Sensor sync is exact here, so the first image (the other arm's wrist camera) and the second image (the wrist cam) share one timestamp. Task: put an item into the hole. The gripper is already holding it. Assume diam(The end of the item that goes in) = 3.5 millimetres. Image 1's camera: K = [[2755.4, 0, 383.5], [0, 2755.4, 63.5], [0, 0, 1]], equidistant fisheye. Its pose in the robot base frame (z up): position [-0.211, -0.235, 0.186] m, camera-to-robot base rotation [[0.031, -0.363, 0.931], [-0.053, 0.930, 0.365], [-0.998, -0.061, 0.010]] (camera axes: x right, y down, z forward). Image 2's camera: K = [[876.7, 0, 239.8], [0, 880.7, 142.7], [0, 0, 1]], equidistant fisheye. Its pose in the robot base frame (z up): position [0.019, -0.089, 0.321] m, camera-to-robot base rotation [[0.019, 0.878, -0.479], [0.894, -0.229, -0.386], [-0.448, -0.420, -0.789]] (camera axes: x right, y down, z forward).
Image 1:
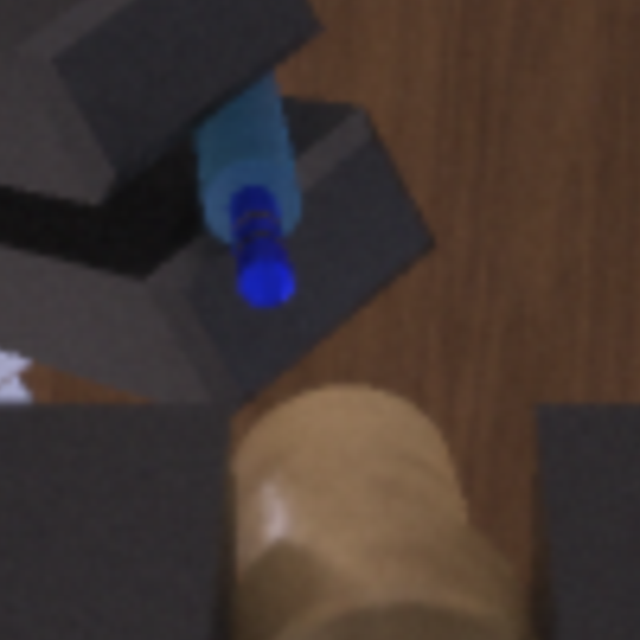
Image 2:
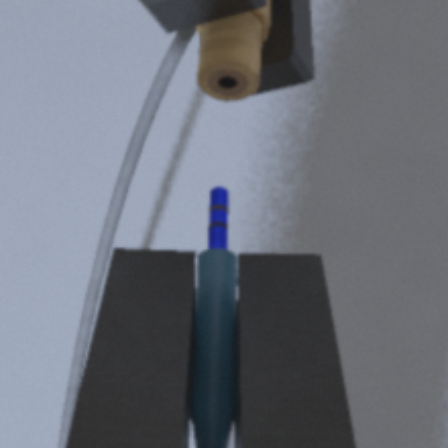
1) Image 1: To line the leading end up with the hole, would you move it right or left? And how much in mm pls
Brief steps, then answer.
Leading end at (266,287), hole at (339,481)
Gap along the axis ≈ 27.1 mm
Pushed straight in, it lands at (309,497)
Its miss has a component of 33.2 px left
Scale that way ≈ 17.64 px/mm
Offset = 33.2 / 17.64 = 1.9 mm
So: right, 1.9 mm
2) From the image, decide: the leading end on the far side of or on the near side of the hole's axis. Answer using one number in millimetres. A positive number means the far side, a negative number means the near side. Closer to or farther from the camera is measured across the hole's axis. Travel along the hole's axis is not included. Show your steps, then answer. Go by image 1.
Image 1: leading end at (266,287), hole at (339,481)
Image 2: leading end at (219,189), hole at (227,82)
Let g be the gap along the axis, d the offset away from image 1's camera, and s the offset to the right in image 1
s ≈ -1.9 mm
In image 1 it looks 13.5 mm out along the axis: 0.52 g - 0.86 d - 0.01 s = 13.5
In image 2 it looks 19.3 mm out along the axis: 0.76 g - 0.19 d + 0.62 s = 19.3
Solving: g = 27.1 mm, d = 0.7 mm
So: 0.7
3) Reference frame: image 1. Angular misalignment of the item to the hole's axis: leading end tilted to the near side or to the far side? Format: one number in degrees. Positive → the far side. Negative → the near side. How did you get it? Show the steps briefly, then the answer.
Leading end at (266,287)
30 mm back along its center line: (238,123)
If it were straight, that would be at (231,111)
The difference has a component of 13.6 px to the far side
At about 12.18 px/mm, that's 13.6 / 12.18 = 1.1 mm
Its tail end leans asin(1.1 / 30) = 2° that way, so its leading end points to the near side
So: -2
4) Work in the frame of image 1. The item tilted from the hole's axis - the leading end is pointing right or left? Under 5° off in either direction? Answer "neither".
neither
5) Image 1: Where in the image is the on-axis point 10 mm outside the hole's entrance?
(321,397)
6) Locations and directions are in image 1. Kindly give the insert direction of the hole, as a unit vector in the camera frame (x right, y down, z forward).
[0.13, 0.37, -0.92]
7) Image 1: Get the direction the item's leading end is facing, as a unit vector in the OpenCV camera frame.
[0.11, 0.34, -0.94]
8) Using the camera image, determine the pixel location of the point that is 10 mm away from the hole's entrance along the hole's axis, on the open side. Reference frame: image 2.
(224,121)
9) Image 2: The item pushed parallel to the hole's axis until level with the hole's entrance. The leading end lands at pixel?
(228,76)
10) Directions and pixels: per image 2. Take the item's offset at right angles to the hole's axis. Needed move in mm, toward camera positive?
-2.0 mm
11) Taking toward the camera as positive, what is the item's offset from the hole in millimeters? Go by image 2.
2.0 mm
